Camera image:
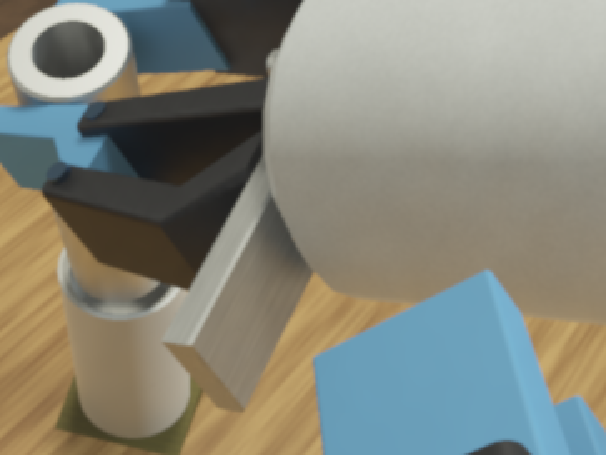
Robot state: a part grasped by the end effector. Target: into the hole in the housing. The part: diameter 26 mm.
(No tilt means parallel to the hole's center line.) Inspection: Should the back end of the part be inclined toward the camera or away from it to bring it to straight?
The back end should be inclined 5° away from the camera.
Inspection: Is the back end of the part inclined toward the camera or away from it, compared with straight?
The back end is inclined 5° toward the camera.
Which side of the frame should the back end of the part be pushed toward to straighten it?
Right
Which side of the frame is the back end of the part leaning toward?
Left
